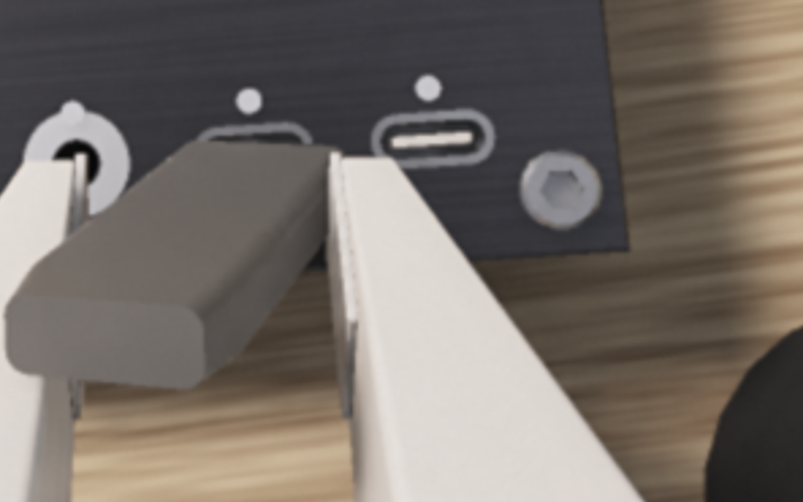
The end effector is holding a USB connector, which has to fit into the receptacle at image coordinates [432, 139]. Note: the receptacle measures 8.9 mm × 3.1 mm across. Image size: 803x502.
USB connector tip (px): [285, 156]
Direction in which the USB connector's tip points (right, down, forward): [0.32, -0.12, 0.94]
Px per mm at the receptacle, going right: 11.9
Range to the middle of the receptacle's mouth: 14.6 cm
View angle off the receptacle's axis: 6°
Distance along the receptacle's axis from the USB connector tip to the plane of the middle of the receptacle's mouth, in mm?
Can't tell exactly when looking along the axis: about 0 to 13 mm. A look from the side would settle it.
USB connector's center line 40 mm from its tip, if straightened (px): [290, 135]
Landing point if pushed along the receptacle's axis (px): [285, 157]
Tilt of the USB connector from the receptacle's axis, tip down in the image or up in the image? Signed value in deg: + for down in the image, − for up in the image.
-15
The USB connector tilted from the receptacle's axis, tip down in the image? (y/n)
No
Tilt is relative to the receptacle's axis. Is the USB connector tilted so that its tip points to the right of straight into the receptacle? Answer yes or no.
yes
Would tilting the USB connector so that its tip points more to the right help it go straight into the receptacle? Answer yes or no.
no
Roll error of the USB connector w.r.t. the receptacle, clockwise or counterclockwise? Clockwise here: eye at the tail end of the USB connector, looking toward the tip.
Clockwise
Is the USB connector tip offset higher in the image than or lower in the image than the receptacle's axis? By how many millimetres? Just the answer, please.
Lower, 1.5 mm
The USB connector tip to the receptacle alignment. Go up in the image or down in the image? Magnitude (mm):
Up, 1.5 mm
